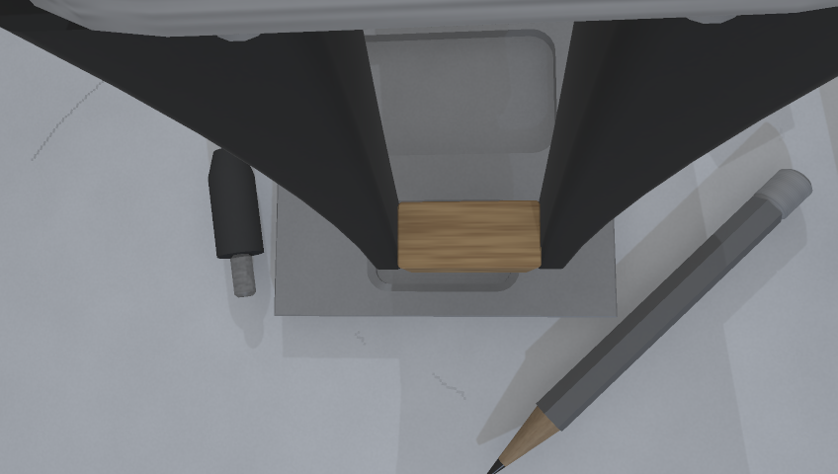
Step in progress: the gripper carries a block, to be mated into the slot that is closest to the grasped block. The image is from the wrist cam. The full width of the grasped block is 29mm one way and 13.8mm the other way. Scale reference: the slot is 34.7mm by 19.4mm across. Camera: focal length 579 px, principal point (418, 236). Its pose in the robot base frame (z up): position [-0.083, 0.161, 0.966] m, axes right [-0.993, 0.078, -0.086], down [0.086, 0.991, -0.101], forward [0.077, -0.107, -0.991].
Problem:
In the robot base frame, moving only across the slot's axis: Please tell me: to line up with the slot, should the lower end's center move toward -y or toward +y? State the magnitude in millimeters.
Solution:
-y, 0.8 mm
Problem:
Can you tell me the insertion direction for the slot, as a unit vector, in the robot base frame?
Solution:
[0.00, 0.00, -1.00]
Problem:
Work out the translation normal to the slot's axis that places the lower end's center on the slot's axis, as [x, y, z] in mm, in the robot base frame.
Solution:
[6.6, -0.8, 0.0]
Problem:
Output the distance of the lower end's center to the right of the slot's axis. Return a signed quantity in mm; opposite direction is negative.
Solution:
6.7
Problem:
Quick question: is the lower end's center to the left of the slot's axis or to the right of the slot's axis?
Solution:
Right
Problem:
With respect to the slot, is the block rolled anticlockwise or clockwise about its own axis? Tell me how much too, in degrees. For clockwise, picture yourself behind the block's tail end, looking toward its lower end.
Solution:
0°
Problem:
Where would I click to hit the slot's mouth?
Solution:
(442, 245)
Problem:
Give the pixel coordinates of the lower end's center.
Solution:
(468, 243)
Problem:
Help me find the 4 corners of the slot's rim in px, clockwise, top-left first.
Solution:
(375, 208), (510, 206), (511, 283), (374, 283)
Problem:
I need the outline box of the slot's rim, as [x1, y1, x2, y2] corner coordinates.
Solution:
[374, 206, 511, 283]
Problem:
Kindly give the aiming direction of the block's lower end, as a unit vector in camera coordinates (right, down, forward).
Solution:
[0.09, 0.10, 0.99]
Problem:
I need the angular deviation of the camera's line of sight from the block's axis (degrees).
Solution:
5°
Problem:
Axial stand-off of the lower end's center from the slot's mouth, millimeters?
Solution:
Hard to tell from nearly end-on: probably 0 to 10 mm. A look from the side would settle it.
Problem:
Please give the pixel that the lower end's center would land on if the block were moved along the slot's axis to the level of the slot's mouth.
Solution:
(468, 246)
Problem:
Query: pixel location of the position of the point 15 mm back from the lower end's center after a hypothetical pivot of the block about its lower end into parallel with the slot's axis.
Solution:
(468, 237)
